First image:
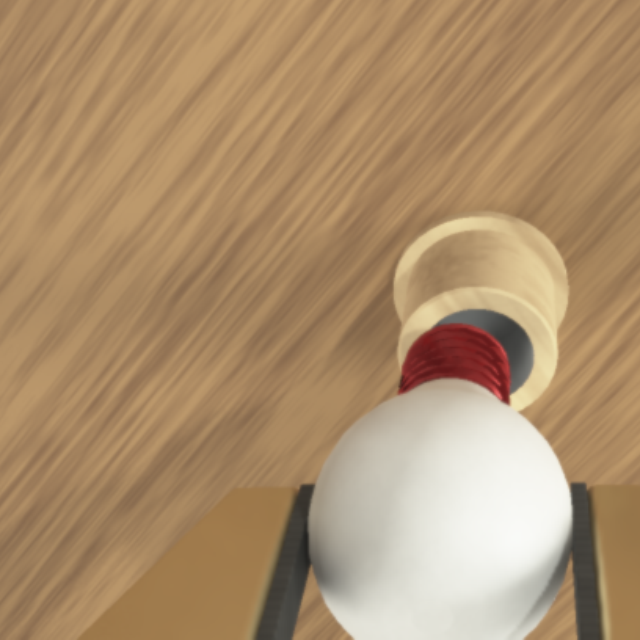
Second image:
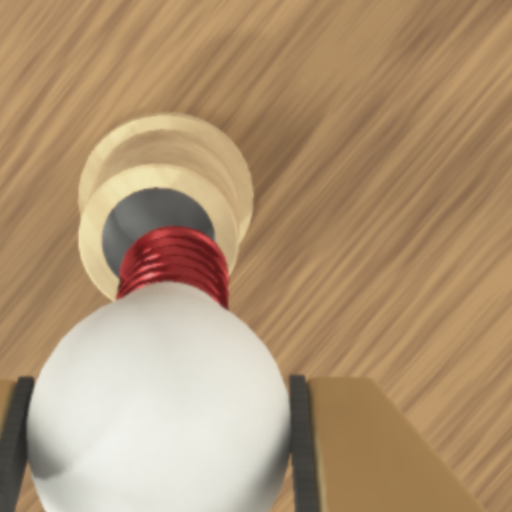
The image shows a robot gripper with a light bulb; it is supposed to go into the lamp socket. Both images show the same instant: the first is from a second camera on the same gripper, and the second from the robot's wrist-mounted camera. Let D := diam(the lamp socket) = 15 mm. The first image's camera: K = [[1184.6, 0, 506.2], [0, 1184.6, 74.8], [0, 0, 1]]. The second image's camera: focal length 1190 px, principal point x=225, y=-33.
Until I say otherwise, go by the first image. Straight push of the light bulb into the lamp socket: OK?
No. Tilt the light bulb's tail end 6° away from the camera, pivoting on its leading end. Move the light bulb 3 mm right and 2 mm away from the camera. Then push it straight in.
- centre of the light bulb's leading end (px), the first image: x=456, y=369
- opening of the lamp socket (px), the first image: x=477, y=356
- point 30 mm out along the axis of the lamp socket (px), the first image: x=468, y=524
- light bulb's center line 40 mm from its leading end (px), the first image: x=435, y=589
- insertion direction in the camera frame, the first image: [0.01, -0.38, 0.92]
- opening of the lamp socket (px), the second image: x=158, y=241
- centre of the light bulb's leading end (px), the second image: x=175, y=271
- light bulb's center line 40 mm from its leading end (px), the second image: x=153, y=494
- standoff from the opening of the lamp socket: 5 mm
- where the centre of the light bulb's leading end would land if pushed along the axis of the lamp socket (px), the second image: x=177, y=254
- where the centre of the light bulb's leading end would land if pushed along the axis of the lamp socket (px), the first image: x=458, y=345
